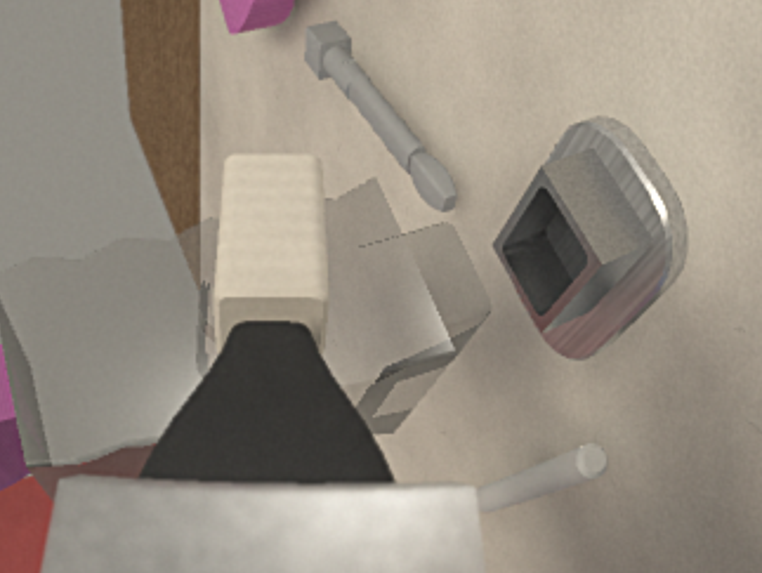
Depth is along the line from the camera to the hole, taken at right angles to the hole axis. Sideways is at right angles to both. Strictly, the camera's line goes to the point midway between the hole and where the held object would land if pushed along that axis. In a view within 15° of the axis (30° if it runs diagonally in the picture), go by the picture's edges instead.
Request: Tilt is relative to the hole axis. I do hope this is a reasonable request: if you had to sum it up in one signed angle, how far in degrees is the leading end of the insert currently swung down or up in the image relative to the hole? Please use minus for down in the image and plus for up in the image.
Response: -2°

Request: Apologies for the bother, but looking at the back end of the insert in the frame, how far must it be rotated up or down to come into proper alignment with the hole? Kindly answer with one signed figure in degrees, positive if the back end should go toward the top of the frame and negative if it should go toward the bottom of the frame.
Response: -2°

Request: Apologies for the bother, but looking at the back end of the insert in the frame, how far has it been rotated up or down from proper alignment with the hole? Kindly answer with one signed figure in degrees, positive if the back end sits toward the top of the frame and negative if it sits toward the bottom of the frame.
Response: +2°

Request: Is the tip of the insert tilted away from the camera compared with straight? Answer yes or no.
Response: no

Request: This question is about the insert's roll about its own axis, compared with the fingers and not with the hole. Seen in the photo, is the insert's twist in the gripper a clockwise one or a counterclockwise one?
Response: It's a clockwise twist.

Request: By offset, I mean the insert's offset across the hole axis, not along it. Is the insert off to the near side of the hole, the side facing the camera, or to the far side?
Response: near
